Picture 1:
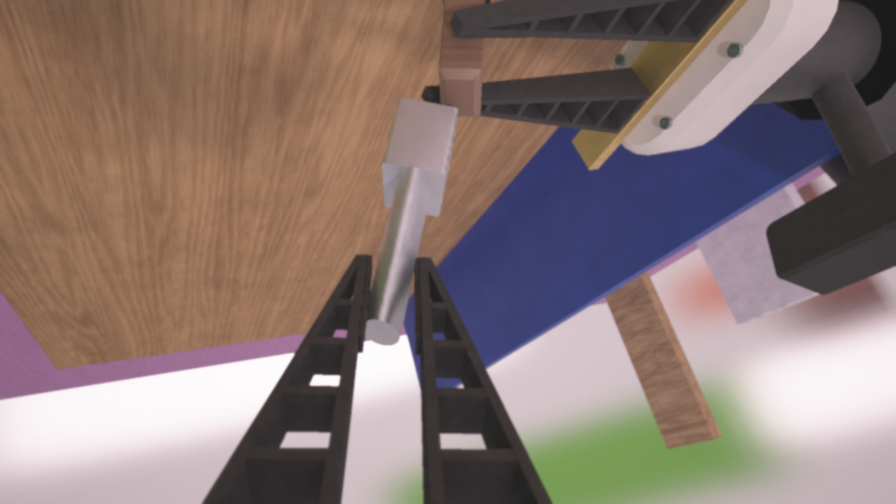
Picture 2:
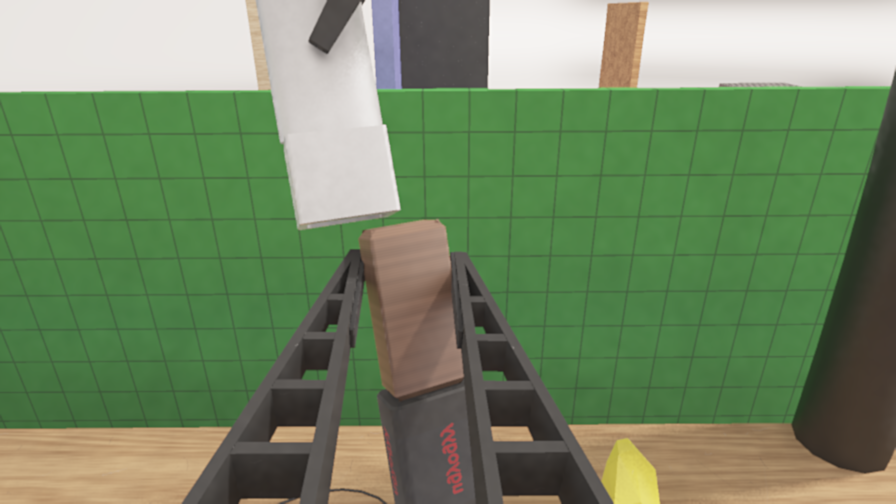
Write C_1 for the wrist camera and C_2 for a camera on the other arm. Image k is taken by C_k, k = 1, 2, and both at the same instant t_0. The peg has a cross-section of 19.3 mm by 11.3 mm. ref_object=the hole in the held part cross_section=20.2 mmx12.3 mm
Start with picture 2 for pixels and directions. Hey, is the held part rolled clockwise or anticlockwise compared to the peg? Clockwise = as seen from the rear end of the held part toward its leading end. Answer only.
clockwise
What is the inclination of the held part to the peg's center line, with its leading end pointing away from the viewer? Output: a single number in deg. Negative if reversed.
-6.3
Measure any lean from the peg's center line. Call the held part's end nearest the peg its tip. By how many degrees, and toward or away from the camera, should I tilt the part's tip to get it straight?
6.3 degrees, away from the camera.
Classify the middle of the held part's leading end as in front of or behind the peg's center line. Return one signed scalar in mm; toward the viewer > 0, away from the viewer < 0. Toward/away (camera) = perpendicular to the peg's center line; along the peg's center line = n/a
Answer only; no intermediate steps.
-6.4
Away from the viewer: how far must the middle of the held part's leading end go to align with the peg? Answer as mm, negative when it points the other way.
-6.4
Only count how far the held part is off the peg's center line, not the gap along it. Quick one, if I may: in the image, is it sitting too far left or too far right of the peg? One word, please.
left
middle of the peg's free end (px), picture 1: (460, 99)
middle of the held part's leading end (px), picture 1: (426, 128)
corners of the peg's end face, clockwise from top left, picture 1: (442, 76), (477, 77), (476, 118), (444, 117)
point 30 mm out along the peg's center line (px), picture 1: (454, 196)
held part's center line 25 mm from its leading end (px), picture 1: (410, 204)
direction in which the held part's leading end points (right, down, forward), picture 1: [0.17, -0.91, 0.39]
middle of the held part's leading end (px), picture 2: (348, 220)
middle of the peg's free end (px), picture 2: (400, 224)
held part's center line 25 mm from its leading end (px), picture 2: (331, 122)
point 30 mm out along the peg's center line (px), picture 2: (381, 99)
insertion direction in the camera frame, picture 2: [0.14, 0.98, 0.12]
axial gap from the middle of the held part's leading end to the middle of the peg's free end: 2.7 mm
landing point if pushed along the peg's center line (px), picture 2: (349, 230)
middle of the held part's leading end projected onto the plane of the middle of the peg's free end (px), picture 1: (427, 120)
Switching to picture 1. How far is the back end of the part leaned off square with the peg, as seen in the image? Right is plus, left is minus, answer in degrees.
-6.3°
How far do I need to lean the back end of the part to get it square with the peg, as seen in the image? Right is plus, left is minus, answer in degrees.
6.3°
